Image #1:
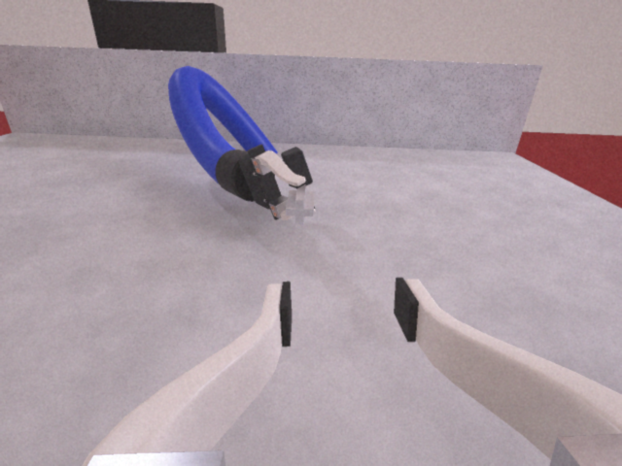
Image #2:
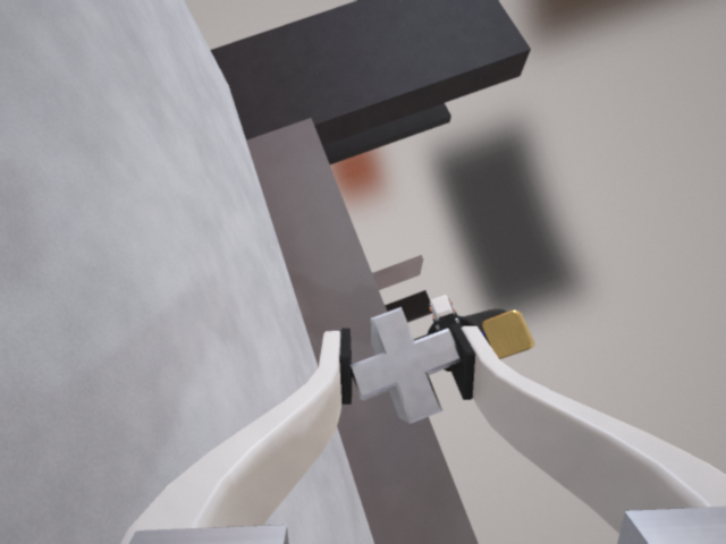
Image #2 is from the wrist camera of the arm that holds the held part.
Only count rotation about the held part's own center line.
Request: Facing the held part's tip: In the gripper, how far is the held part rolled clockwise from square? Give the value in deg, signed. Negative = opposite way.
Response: 17.9
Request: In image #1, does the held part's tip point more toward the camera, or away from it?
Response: toward
